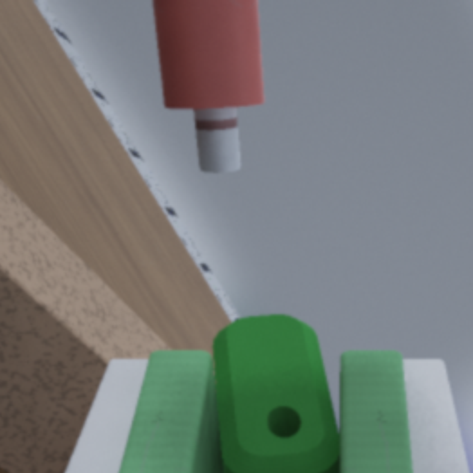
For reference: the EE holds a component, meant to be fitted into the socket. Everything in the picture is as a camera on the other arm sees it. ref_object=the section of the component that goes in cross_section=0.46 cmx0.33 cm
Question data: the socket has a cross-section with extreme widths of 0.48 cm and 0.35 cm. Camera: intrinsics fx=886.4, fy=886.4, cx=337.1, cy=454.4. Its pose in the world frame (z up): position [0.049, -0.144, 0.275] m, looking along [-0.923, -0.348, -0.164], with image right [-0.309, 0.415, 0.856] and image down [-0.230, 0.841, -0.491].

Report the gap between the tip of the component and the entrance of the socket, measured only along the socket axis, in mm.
28.5

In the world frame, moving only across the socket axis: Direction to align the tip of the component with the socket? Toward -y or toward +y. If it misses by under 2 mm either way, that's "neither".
neither

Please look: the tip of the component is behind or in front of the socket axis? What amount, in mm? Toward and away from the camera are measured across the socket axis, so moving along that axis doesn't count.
0.3 mm in front

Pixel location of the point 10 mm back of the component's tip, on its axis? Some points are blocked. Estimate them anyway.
x=207, y=29

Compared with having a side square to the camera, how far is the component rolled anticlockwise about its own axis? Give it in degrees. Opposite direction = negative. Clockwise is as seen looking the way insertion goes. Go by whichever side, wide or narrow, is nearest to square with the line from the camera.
1

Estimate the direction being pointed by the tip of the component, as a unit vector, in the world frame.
[-0.62, 0.61, -0.48]

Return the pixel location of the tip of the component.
x=220, y=168

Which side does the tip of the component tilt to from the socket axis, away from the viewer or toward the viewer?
toward

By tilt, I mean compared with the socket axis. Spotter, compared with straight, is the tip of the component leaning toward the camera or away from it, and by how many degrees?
Toward the camera, 20°

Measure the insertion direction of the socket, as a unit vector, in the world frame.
[-0.82, 0.33, -0.47]

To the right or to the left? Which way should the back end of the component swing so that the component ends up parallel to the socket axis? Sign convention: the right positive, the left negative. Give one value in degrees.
0

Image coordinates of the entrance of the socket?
x=283, y=421

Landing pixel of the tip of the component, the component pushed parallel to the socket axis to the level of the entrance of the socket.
x=243, y=426

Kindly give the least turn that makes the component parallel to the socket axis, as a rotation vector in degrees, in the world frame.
[-7, 6, 17]

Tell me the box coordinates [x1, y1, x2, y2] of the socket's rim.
[266, 406, 301, 437]
